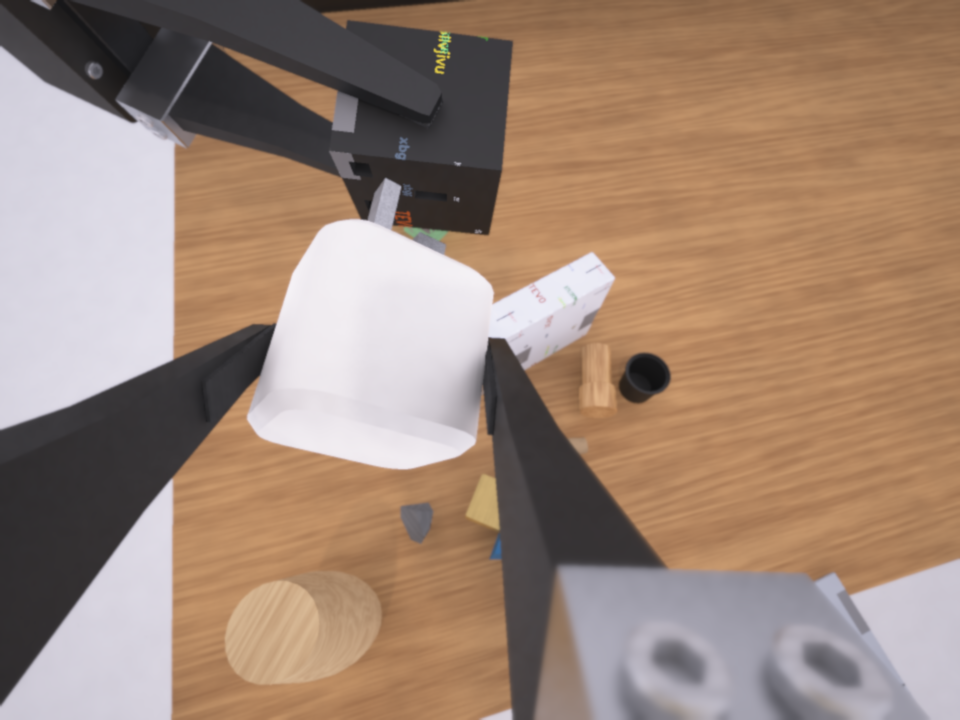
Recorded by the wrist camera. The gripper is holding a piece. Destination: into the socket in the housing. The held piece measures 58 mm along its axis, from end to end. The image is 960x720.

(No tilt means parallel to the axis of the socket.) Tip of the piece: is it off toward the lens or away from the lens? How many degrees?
Away from the lens, 16.4°
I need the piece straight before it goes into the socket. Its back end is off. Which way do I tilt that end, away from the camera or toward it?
Away from the camera.
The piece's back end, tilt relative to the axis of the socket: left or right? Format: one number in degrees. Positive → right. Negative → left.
-4.9
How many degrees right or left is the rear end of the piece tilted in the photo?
4.9° left.
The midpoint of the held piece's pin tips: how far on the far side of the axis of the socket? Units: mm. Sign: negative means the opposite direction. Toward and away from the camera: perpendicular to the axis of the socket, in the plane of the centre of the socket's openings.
-5.6
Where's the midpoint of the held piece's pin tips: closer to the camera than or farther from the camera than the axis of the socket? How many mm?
closer, 5.6 mm
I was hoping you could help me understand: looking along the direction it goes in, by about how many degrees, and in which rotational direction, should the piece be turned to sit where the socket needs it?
28.6° counterclockwise
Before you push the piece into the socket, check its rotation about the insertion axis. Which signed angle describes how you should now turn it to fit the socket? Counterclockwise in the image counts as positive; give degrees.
+28.6°
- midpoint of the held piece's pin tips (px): (404, 228)
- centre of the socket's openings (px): (403, 193)
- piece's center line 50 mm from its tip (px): (364, 410)
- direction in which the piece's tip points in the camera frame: [0.11, -0.90, 0.42]
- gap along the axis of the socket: 12.0 mm
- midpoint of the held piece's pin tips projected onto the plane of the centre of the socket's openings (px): (409, 185)
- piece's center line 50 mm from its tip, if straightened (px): (382, 421)
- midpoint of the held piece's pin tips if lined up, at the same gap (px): (398, 234)
